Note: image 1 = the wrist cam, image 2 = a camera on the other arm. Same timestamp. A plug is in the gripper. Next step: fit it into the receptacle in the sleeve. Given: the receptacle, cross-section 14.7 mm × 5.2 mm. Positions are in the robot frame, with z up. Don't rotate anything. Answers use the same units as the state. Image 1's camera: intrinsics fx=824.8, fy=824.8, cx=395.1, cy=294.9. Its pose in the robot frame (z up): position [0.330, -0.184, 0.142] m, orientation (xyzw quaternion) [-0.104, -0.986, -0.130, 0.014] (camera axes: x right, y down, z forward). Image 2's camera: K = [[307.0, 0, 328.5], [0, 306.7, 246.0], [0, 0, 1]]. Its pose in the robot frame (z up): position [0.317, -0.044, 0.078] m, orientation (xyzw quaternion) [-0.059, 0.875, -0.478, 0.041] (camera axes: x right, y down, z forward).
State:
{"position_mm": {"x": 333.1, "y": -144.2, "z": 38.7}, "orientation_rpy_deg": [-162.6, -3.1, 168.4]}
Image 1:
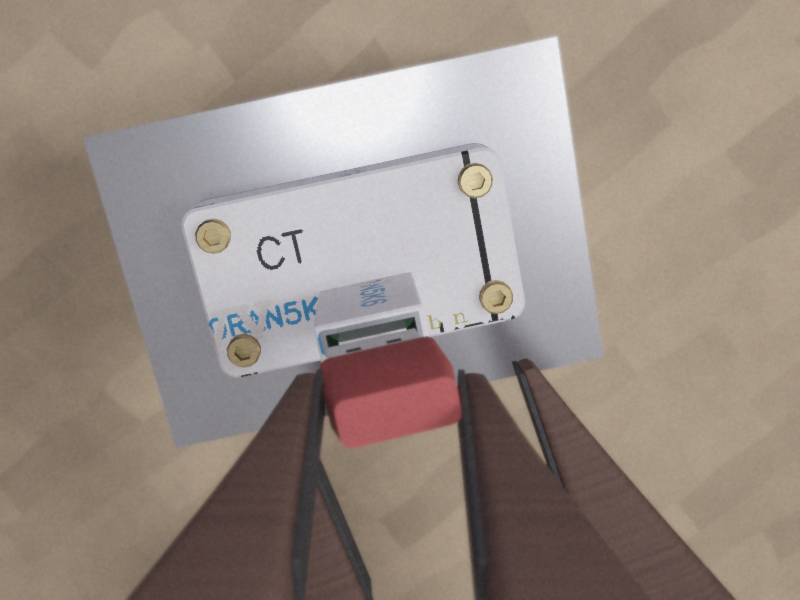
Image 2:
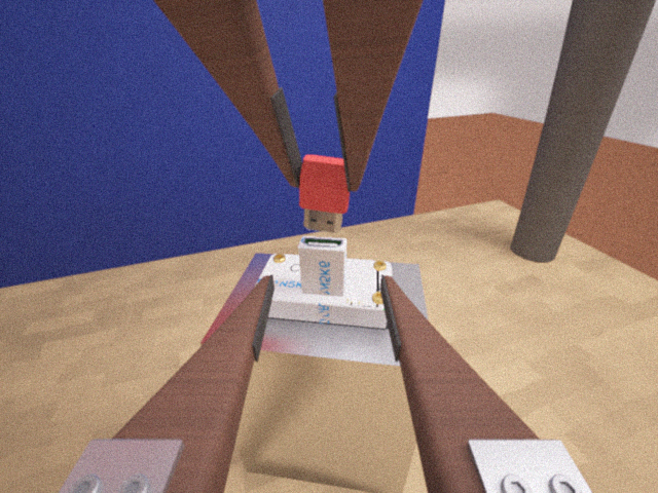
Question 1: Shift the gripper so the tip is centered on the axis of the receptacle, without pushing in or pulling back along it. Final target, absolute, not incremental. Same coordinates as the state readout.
{"x": 333.0, "y": -143.9, "z": 38.7}
